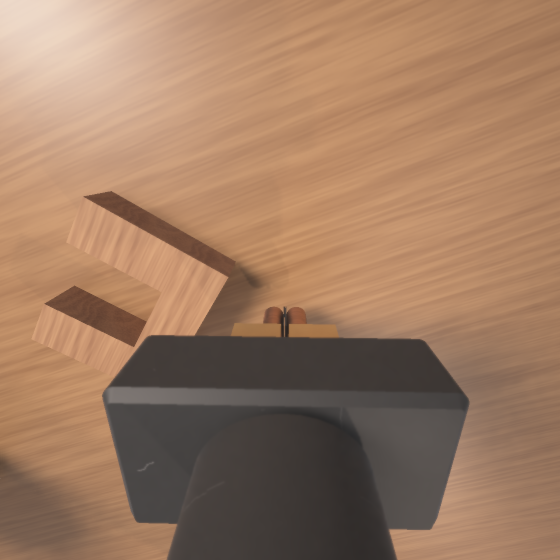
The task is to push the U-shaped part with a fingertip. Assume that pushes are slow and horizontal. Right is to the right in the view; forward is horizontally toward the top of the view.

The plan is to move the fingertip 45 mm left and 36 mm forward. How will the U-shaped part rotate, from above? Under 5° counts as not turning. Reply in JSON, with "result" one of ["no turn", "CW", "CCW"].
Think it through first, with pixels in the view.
The push goes from (284, 317) to (190, 249).
In the view, it goes mostly left.
The center of mass is at (144, 303).
The push's line passes above the center of mass.
Pushing left, above the center of mass, turns it counterclockwise.
Answer: {"result": "CCW"}

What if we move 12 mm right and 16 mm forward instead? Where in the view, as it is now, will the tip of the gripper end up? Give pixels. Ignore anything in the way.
(308, 288)
